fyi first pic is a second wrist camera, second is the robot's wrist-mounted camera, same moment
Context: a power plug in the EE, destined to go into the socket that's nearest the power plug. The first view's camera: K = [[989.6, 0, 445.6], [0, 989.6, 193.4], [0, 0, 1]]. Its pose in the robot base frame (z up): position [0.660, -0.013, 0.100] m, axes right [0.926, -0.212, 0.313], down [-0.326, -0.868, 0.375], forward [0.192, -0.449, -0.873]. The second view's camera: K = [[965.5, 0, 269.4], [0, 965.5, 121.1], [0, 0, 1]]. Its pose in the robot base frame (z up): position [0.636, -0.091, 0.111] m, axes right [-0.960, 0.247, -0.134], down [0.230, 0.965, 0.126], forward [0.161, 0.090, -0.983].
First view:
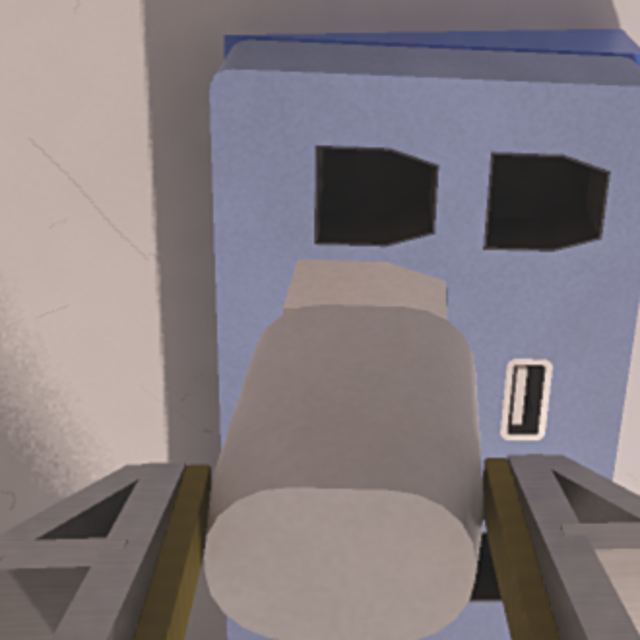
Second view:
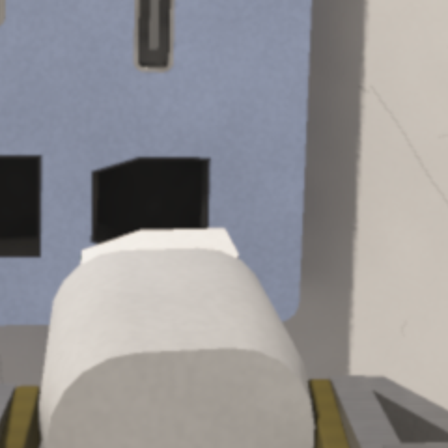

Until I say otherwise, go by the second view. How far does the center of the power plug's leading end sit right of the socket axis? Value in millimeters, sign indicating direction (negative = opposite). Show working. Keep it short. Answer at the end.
Tip at [154, 289], socket at [150, 207]
Gap along the axis ≈ 34.3 mm
Pushed straight in, it lands at [150, 214]
Its miss has a component of 0.2 px right
Scale that way ≈ 7.17 px/mm
Offset = 0.2 / 7.17 = 0.0 mm
Answer: 0.0
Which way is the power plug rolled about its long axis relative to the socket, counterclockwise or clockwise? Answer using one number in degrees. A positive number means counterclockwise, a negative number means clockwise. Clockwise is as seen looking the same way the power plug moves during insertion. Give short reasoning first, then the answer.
Across its tip, its midline runs from [82, 291] to [223, 286]
Matched to the socket, that would run from [82, 290] to [223, 287]
So it's rolled about 1° counterclockwise
Answer: 1
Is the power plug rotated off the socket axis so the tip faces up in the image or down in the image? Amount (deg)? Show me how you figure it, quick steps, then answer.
Tip at [154, 289]
30 mm back along its center line: [177, 410]
If it were straight, that would be at [159, 411]
The difference has a component of 0.6 px down in the image
At about 12.61 px/mm, that's 0.6 / 12.61 = 0.0 mm
Its rear end leans asin(0.0 / 30) = 0° that way
Answer: 0°
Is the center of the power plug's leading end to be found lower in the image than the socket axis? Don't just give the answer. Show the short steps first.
Tip at [154, 289], socket at [150, 207]
Gap along the axis ≈ 34.3 mm
Pushed straight in, it lands at [150, 214]
Its miss has a component of 7.3 px down in the image
Scale that way ≈ 6.96 px/mm
Offset = 7.3 / 6.96 = 1.0 mm
Answer: yes
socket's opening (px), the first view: [376, 198]
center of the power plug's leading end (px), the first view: [371, 317]
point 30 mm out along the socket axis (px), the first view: [372, 305]
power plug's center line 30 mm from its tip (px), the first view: [346, 516]
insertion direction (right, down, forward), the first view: [-0.05, -0.38, 0.92]
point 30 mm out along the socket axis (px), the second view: [153, 267]
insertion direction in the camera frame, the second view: [-0.13, -0.14, 0.98]
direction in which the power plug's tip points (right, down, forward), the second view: [-0.18, -0.14, 0.97]
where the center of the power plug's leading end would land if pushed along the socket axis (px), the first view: [376, 190]
